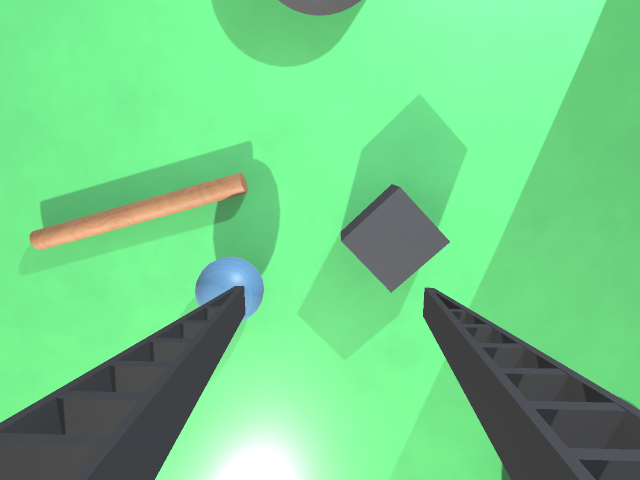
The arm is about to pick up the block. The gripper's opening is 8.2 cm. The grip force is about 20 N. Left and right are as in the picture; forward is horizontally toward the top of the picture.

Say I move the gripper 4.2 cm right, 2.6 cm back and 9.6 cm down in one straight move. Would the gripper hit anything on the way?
No

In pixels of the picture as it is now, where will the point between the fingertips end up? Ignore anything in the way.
(390, 285)

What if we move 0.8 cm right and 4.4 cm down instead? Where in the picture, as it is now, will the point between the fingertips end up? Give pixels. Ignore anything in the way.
(347, 272)

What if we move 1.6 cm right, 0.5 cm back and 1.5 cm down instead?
(365, 299)

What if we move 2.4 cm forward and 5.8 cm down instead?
(333, 226)

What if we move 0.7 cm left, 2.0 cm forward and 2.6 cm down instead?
(321, 245)
